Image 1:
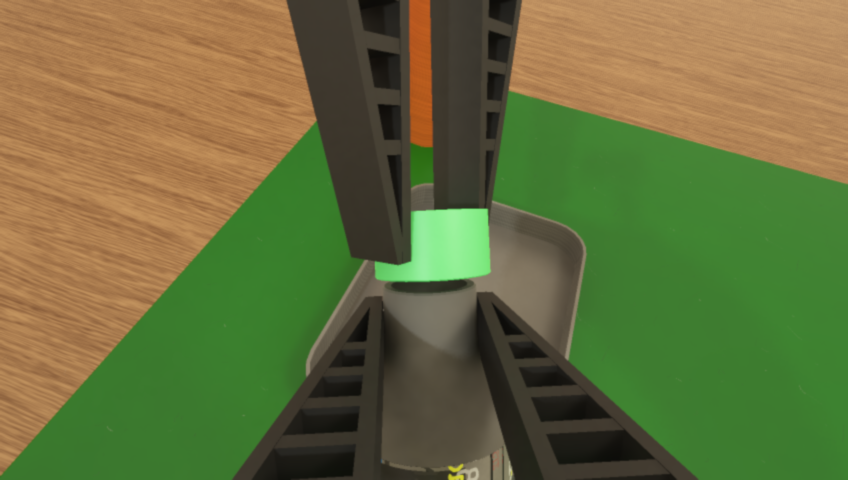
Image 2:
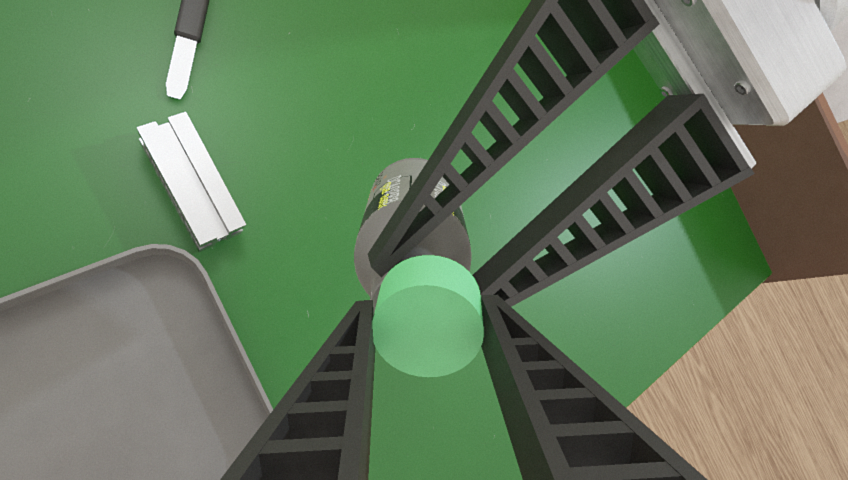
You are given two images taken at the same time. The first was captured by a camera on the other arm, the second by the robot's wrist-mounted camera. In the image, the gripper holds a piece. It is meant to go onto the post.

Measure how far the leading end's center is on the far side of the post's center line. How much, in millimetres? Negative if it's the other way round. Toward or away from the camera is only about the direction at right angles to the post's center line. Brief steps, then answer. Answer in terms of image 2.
Image 2: leading end at (429, 299), post at (411, 309)
Image 1: leading end at (432, 275), post at (429, 283)
Let g be the gap along the axis, d the offset away from image 2's camera, and s the offset to the right in image 2
s ≈ 5.9 mm
In image 2 it looks -3.3 mm out along the axis: 0.5 g + 0.87 d - 0.03 s = -3.3
In image 1 it looks 2.4 mm out along the axis: 0.98 g + 0.12 d - 0.15 s = 2.4
Solving: g = 4.1 mm, d = -5.9 mm
Answer: -5.9
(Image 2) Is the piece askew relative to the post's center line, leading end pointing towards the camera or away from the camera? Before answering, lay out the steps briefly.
If it were straight, the piece would be seen about 29° from end-on
It's seen about 33° from end-on
Its rear end leans 33 - 29 = 4° away from the camera, so its leading end points towards the camera
Answer: Towards
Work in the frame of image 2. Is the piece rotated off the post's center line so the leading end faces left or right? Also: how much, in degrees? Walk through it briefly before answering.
Leading end at (429, 299)
10 mm back along its center line: (428, 317)
If it were straight, that would be at (430, 315)
The difference has a component of 1.8 px left
At about 3.32 px/mm, that's 1.8 / 3.32 = 0.5 mm
Its rear end leans asin(0.5 / 10) = 3° that way, so its leading end points right
Answer: 3 degrees right
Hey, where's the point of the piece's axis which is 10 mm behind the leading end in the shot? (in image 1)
(431, 239)
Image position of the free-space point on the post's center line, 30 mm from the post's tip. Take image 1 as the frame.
(426, 183)
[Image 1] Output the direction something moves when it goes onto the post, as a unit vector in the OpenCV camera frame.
[0.03, 0.99, 0.11]
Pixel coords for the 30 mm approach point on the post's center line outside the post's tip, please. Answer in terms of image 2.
(409, 364)
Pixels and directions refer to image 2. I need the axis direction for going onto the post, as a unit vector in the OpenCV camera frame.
[-0.01, -0.38, 0.93]
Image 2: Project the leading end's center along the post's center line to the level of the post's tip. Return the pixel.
(429, 293)
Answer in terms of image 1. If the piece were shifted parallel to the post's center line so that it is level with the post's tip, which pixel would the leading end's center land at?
(433, 289)
